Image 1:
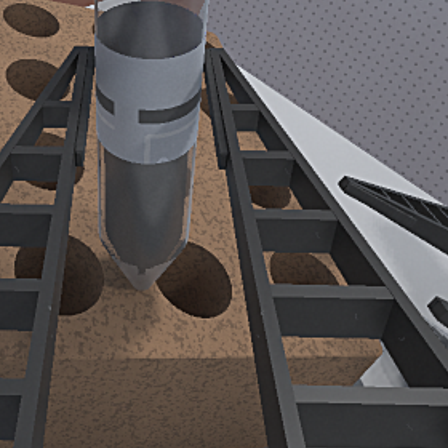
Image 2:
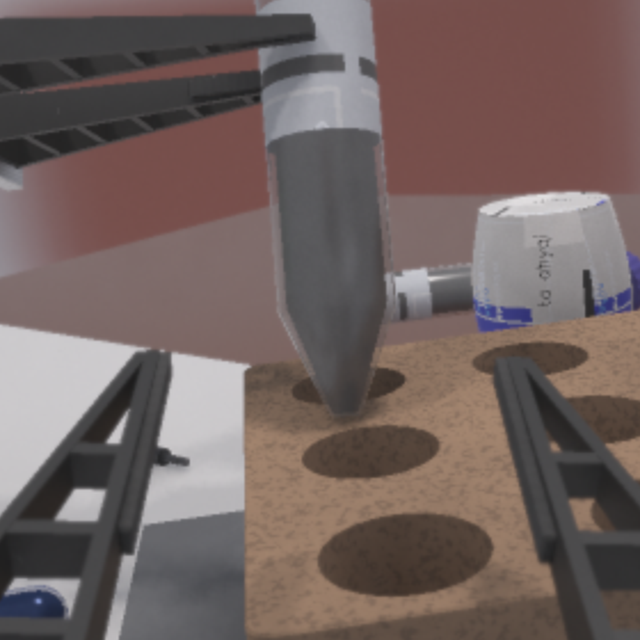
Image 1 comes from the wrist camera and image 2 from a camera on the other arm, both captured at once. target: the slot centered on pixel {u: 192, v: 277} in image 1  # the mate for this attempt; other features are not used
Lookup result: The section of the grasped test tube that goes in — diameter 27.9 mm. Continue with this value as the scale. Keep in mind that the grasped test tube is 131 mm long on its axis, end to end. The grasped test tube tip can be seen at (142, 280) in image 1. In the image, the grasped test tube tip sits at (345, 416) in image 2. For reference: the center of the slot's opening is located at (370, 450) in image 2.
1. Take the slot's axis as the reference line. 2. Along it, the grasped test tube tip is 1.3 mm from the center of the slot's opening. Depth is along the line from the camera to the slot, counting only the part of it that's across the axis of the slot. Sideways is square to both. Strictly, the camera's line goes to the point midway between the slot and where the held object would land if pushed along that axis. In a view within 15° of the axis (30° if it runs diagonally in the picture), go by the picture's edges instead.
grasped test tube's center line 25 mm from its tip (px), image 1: (143, 227)
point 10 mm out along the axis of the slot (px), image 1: (203, 258)
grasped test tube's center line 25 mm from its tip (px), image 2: (337, 309)
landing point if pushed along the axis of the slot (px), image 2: (346, 421)
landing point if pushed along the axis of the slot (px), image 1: (140, 283)

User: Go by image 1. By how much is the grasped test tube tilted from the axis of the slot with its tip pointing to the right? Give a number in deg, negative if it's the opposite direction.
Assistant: 17

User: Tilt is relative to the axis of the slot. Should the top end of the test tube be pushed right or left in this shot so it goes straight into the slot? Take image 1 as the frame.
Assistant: Right.

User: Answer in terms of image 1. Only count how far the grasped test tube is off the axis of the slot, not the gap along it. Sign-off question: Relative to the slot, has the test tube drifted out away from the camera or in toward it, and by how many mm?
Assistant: In toward the camera, 15.4 mm

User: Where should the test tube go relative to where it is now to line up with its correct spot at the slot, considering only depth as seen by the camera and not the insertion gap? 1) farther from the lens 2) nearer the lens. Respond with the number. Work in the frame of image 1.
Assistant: 1

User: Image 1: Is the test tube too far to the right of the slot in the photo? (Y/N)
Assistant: N

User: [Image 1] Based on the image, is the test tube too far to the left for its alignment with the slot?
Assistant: Yes

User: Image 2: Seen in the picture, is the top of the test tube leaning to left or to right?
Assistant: right

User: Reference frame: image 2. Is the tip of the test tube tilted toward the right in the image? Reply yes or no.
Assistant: no

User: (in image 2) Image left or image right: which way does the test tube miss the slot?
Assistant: Image left

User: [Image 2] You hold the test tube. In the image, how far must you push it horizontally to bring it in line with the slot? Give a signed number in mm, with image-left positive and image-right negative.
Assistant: -4.4 mm
